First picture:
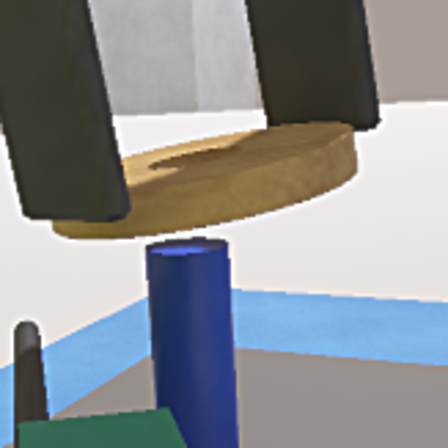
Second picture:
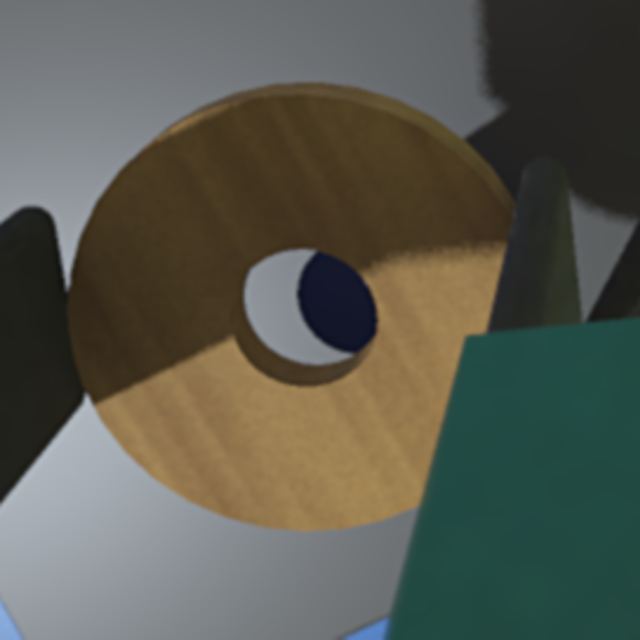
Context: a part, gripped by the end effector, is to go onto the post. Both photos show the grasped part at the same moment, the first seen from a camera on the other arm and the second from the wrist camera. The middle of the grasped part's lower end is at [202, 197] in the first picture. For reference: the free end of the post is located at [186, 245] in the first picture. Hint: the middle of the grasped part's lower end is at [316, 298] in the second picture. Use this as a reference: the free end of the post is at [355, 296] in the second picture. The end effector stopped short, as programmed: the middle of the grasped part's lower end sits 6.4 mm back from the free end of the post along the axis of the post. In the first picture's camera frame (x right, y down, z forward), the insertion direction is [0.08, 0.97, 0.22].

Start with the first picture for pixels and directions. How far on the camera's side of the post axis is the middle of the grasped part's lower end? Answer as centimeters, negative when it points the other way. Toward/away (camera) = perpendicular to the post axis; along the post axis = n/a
0.0
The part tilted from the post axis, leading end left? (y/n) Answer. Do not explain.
No
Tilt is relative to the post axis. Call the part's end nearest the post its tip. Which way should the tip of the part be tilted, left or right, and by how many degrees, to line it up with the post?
Left, 7.6 degrees
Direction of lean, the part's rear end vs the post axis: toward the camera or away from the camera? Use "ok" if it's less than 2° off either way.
ok
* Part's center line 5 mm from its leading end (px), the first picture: [194, 161]
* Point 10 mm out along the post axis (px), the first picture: [182, 171]
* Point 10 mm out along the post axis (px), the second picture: [324, 327]
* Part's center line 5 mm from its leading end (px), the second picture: [305, 317]
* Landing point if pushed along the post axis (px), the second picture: [336, 280]
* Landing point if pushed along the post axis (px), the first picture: [204, 244]
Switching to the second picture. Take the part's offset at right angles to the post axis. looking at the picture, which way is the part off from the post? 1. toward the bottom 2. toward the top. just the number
2
